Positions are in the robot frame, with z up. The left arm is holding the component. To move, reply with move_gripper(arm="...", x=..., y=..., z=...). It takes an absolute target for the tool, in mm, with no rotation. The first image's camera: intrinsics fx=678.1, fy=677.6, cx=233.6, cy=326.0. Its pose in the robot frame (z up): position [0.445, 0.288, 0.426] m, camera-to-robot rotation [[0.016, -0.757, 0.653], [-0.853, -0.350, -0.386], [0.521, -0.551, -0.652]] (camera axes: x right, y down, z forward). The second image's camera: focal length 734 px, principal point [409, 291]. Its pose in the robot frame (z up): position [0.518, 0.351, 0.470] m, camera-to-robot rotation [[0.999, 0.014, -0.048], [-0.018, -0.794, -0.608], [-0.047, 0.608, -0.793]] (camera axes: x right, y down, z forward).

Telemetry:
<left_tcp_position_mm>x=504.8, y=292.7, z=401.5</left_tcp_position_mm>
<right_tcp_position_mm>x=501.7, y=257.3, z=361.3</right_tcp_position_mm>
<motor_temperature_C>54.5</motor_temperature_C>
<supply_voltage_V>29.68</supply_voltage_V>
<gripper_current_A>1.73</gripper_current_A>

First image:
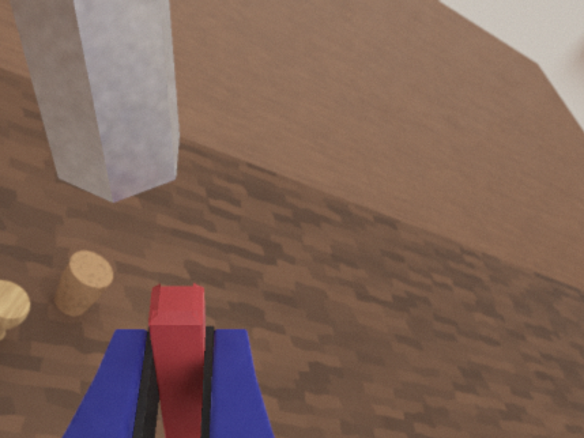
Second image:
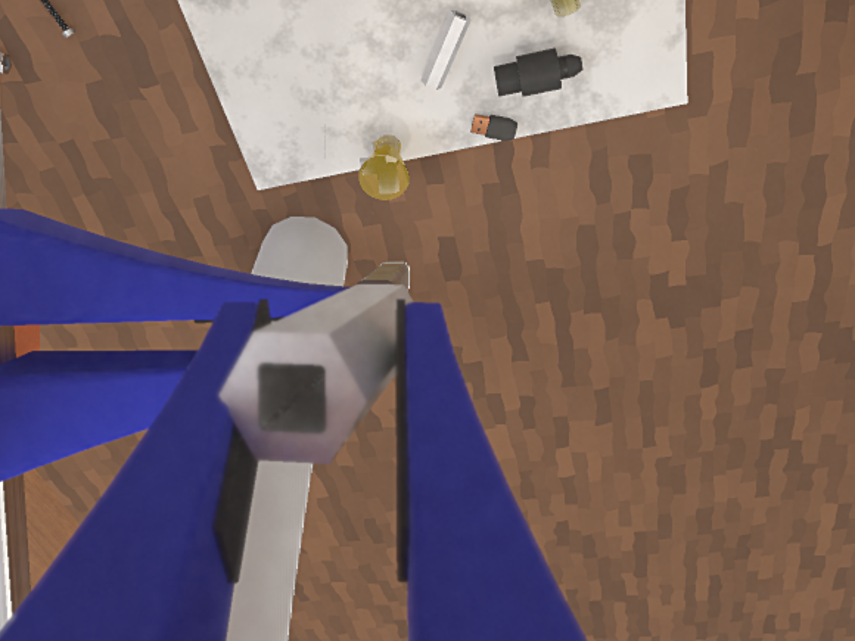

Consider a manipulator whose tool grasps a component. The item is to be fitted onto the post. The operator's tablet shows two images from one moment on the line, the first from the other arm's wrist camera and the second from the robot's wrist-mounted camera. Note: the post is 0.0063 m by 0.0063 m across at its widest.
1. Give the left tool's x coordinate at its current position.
504.8 mm
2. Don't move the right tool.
move_gripper(arm="right", x=501.7, y=257.3, z=361.3)
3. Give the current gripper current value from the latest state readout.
1.73 A
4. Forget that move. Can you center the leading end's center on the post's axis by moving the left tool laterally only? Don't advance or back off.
move_gripper(arm="left", x=496.1, y=287.7, z=404.6)
